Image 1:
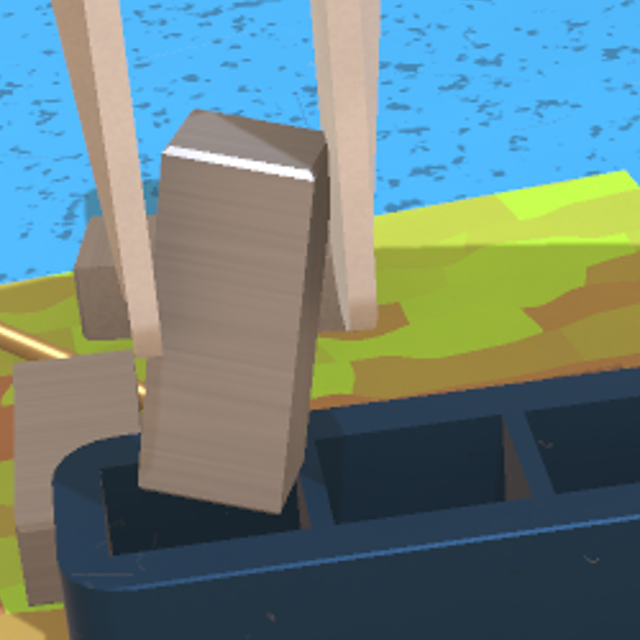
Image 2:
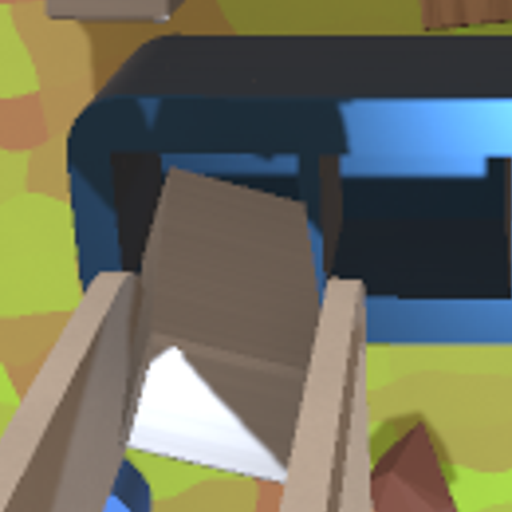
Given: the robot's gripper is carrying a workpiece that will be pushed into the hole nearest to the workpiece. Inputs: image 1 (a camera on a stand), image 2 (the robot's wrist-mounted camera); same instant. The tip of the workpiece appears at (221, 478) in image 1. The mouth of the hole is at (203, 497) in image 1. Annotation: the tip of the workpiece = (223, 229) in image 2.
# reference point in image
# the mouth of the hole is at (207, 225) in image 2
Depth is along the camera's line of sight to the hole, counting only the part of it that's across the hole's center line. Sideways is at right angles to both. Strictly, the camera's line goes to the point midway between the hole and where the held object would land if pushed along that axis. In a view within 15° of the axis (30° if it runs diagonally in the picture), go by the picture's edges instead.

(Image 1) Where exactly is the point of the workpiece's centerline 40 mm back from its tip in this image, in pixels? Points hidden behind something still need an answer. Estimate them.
(245, 209)
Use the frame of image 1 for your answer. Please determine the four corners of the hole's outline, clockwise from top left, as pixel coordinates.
(100, 468), (292, 442), (311, 528), (108, 556)
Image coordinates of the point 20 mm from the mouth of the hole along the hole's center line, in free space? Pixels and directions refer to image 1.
(187, 369)
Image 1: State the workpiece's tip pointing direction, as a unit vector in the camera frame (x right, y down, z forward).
[-0.13, 0.87, 0.47]
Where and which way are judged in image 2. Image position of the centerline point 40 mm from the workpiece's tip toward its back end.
(223, 371)
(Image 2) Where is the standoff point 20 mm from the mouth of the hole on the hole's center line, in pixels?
(178, 288)
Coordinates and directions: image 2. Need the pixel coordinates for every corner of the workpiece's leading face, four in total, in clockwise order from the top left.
(174, 171), (296, 205), (270, 285), (150, 253)
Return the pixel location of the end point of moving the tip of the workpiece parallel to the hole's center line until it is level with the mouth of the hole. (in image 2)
(225, 222)
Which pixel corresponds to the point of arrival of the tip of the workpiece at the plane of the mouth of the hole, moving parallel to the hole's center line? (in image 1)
(223, 492)
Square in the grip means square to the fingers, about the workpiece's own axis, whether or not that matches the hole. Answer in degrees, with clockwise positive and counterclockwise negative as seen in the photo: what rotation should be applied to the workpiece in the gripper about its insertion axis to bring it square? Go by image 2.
-19°
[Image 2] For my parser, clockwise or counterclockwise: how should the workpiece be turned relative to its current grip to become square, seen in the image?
counterclockwise
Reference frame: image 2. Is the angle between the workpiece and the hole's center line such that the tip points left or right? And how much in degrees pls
Left, 9°
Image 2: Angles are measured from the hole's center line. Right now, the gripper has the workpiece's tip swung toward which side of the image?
Left
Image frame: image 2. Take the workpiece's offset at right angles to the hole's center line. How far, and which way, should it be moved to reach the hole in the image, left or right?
2.3 mm left
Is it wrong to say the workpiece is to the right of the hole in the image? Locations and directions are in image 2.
No
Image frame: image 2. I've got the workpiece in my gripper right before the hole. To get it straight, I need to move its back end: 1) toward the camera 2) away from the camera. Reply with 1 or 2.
2
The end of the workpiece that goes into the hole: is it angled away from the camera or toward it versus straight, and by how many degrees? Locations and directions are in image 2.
Away from the camera, 5°
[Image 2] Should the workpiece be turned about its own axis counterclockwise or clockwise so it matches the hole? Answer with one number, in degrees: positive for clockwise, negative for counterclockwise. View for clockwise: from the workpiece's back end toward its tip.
-19
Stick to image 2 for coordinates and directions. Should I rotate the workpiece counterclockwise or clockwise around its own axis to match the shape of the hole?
Counterclockwise
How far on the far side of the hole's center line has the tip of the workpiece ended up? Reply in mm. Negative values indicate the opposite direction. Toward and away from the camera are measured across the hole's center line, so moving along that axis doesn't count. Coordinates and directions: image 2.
-1.6
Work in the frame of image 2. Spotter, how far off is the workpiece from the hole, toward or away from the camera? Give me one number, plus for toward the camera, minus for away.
+1.6 mm
